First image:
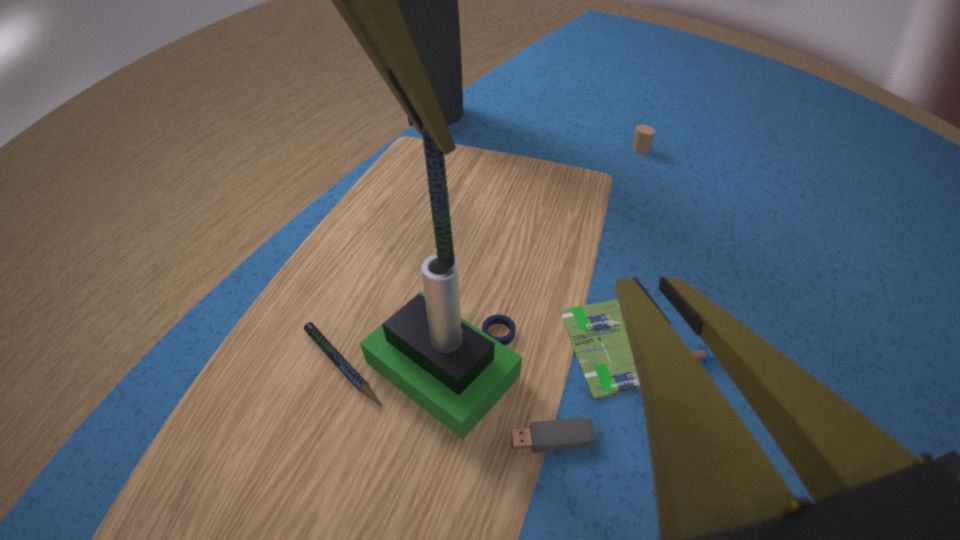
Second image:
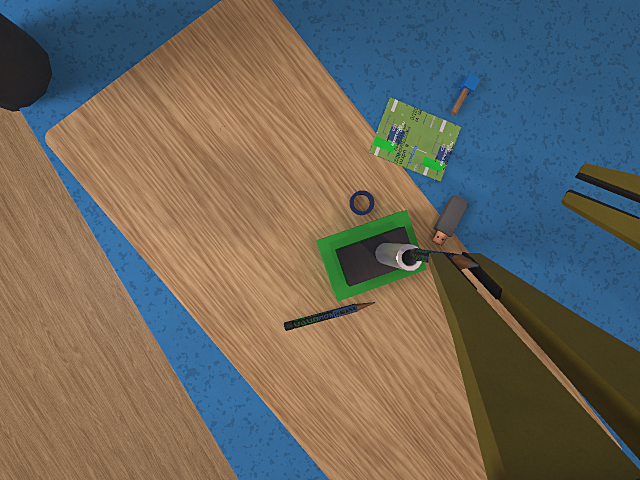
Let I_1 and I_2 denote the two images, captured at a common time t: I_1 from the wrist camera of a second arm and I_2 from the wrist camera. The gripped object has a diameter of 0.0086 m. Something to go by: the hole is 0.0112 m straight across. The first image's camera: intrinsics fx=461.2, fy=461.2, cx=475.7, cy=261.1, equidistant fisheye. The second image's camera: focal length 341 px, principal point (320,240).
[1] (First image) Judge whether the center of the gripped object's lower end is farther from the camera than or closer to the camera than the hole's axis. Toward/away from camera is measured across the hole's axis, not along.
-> Closer
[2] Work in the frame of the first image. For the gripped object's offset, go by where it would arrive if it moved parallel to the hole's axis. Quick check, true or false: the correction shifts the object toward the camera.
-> False
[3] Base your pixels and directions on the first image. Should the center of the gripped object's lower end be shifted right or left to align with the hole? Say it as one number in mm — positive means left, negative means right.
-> 3.6
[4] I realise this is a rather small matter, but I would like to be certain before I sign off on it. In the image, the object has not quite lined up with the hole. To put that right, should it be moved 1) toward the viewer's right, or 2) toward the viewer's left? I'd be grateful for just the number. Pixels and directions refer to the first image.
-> 2
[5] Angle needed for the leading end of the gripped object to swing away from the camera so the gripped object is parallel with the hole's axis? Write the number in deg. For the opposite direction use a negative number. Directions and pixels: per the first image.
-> 4
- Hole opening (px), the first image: (439,266)
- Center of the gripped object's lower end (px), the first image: (446,264)
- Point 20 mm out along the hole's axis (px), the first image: (436,236)
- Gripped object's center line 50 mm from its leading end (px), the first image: (436,177)
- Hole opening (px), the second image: (409,257)
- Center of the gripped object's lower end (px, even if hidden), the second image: (415,254)
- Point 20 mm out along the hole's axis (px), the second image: (420,259)
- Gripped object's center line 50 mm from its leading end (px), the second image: (441,258)
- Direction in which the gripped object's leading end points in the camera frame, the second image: [0.00, -0.01, 1.00]
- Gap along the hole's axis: 2.4 mm
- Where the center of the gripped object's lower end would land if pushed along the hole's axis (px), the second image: (414,254)
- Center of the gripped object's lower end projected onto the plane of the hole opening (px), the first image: (446,267)
